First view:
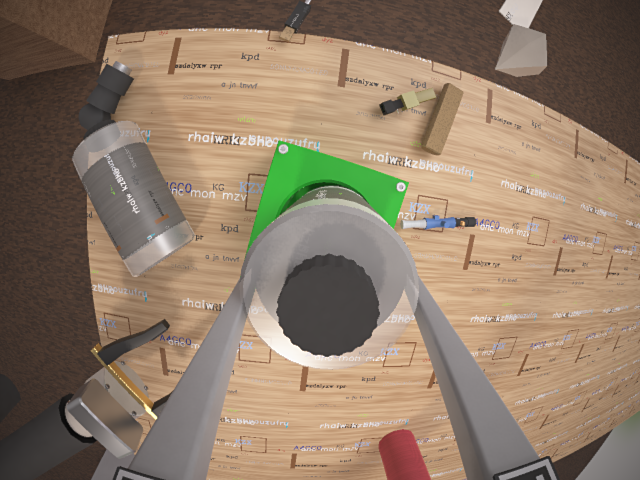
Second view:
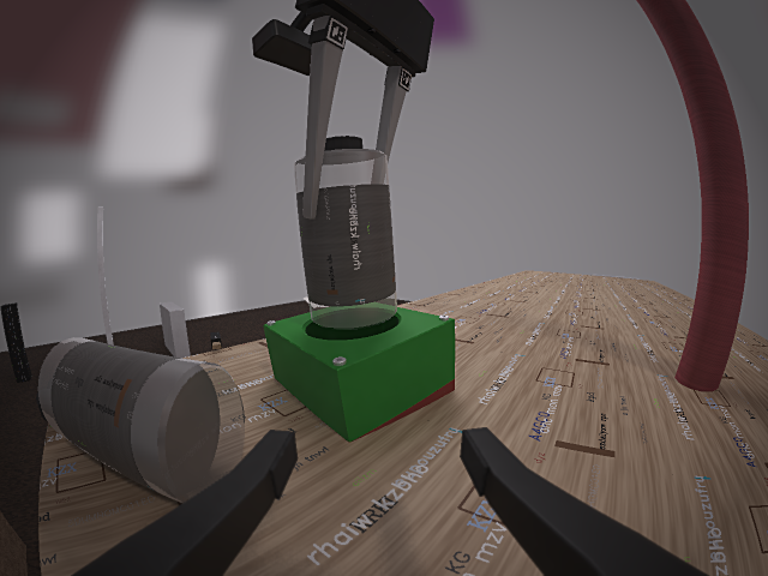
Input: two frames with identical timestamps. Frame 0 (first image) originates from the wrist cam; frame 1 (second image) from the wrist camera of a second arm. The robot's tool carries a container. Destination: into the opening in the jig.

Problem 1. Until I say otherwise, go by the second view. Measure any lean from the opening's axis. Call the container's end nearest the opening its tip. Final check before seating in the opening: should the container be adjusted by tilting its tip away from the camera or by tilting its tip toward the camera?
It should be adjusted by tilting its tip 3° toward the camera.
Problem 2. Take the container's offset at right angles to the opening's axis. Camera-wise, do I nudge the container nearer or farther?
nearer
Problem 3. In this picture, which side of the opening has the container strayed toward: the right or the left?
It has strayed toward the right.
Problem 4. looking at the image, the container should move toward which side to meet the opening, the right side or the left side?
the left side
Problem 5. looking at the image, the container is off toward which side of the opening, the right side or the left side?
the right side
